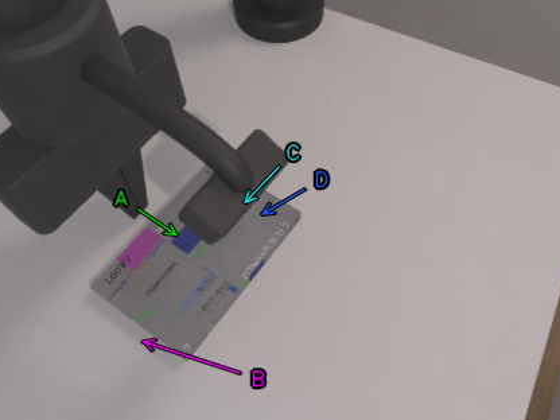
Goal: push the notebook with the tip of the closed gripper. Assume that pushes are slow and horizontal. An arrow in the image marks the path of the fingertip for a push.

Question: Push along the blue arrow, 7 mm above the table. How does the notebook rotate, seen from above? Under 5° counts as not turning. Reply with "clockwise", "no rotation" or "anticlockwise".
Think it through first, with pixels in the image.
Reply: The push goes from [304, 189] to [262, 213].
In the image, it goes mostly left.
The center of mass is at [200, 251].
The push's line passes through the center of mass.
Pushing left, through the center of mass, slides it with almost no turn.
Answer: no rotation
